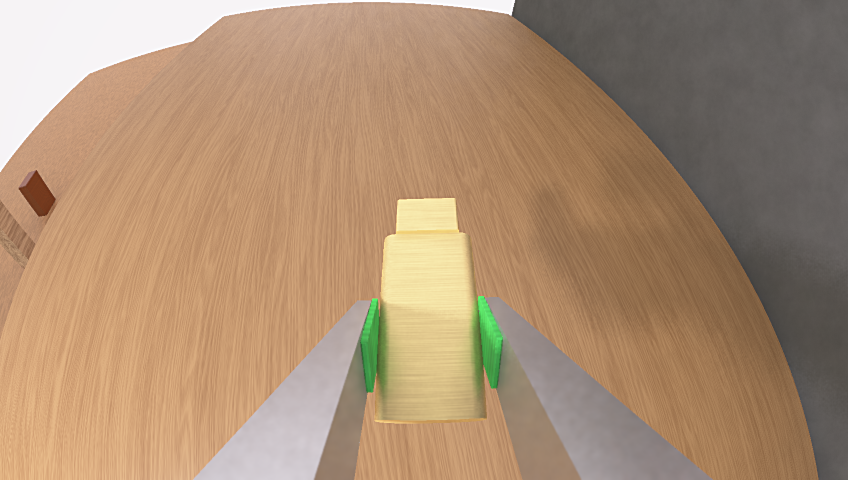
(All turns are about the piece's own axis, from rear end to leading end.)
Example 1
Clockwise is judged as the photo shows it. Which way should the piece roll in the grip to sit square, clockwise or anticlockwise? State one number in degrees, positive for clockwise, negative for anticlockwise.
2.1
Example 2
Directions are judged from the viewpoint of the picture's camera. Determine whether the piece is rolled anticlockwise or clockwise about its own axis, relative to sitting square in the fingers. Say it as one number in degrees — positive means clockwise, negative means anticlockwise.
-2.1
